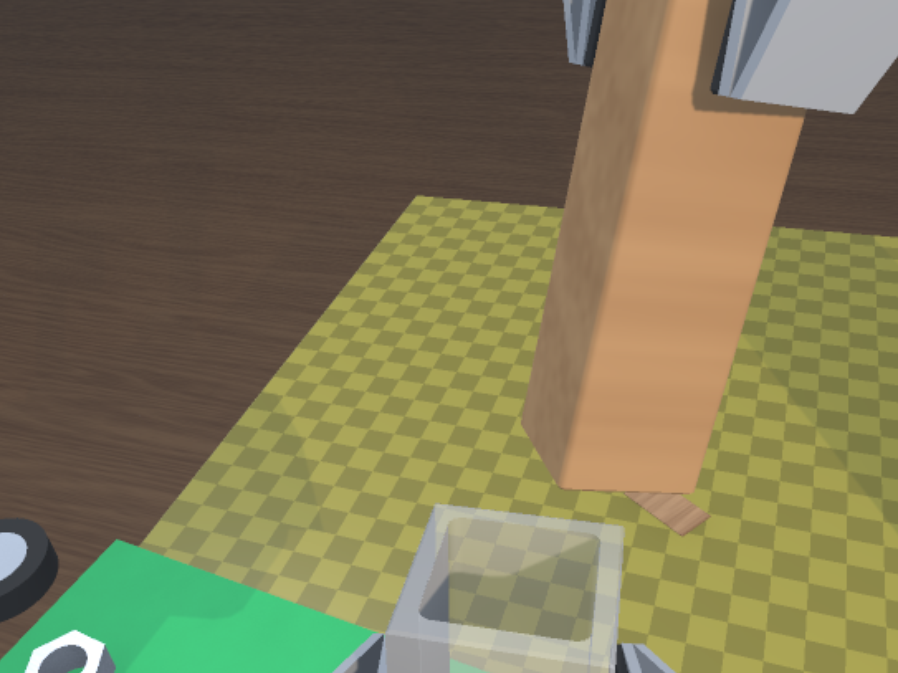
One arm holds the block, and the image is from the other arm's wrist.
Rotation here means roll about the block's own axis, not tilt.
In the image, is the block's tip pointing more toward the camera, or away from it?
away
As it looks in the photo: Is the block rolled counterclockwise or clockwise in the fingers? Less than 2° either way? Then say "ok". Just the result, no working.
clockwise
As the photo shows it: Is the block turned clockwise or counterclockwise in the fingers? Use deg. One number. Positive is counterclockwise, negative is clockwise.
-14
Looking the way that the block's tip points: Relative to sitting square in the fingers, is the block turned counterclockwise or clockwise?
clockwise
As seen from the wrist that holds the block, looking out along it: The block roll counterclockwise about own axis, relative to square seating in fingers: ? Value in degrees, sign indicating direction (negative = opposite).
-14
